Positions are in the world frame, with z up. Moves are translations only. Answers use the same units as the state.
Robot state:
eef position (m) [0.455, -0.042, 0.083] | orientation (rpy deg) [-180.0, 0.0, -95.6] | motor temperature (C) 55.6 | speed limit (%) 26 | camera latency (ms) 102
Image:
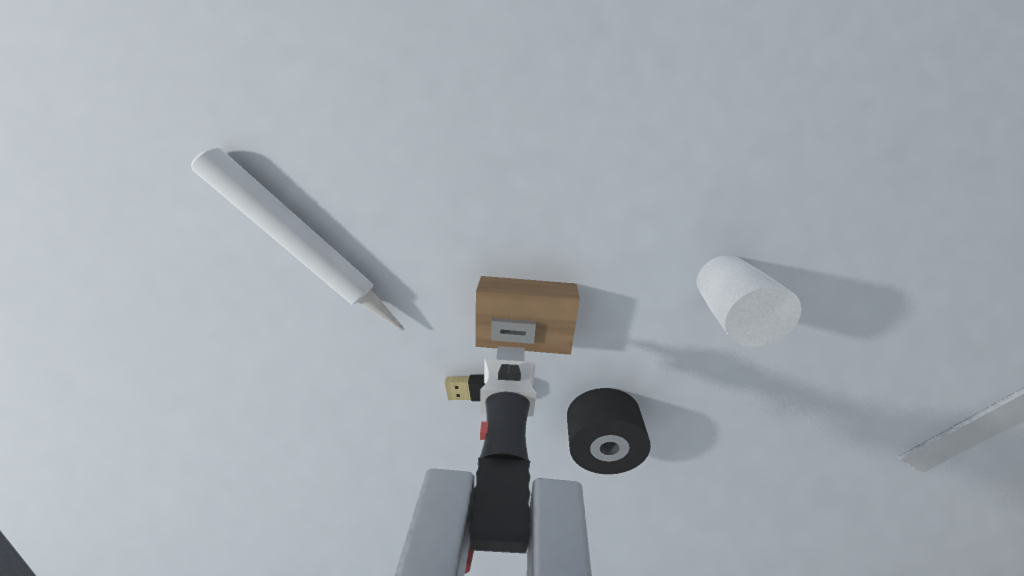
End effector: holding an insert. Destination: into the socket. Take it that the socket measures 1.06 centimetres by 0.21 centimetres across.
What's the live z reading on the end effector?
0.083
